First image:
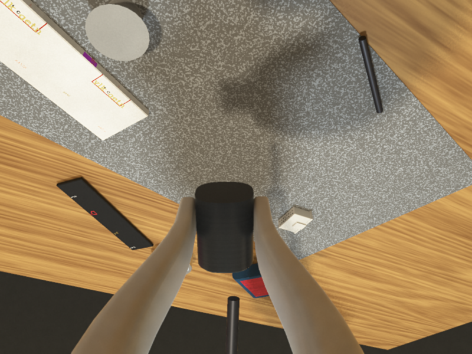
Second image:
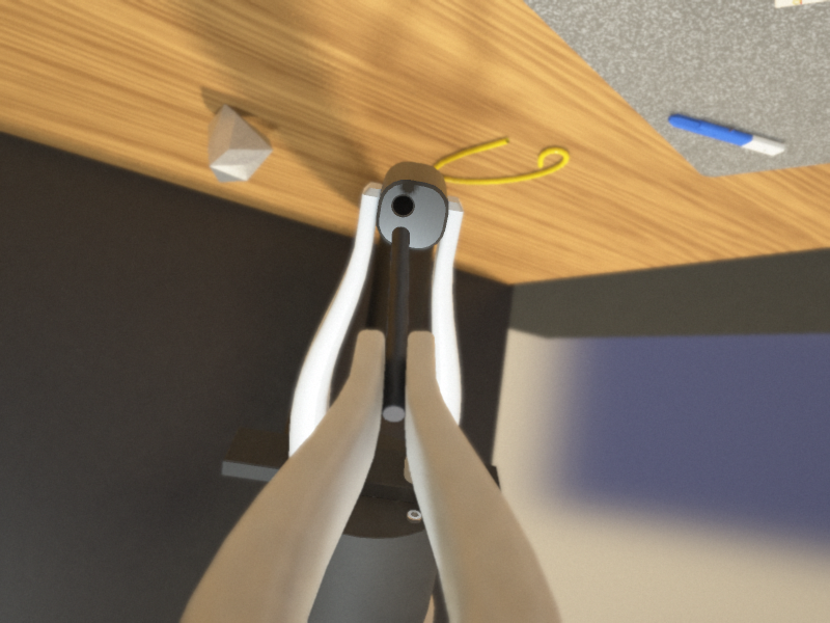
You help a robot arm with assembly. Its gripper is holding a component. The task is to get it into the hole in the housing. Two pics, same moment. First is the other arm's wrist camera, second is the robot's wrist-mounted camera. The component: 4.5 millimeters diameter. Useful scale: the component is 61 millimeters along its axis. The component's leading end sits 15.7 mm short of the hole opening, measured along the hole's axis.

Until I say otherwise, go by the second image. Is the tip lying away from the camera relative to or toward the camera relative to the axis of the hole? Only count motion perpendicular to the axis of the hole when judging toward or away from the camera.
away

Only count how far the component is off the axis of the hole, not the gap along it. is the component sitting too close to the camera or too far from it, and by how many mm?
too far from the camera, 3.0 mm

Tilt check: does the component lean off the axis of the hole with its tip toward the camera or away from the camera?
toward

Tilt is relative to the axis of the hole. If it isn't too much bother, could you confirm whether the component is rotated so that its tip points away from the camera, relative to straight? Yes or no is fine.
No

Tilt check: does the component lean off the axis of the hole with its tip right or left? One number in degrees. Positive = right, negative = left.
-2
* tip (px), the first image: (233, 297)
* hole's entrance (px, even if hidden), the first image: (234, 255)
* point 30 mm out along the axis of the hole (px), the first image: (234, 324)
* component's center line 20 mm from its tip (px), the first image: (231, 350)
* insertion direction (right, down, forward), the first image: [-0.01, -0.94, -0.33]
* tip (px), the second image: (400, 233)
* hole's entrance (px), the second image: (403, 205)
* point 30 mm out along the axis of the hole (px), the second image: (399, 239)
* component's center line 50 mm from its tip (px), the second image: (395, 371)
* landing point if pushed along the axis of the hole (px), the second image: (402, 216)
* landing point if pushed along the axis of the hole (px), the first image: (233, 260)

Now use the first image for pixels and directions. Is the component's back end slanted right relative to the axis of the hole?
no

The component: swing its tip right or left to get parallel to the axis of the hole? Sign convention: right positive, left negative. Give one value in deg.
-3
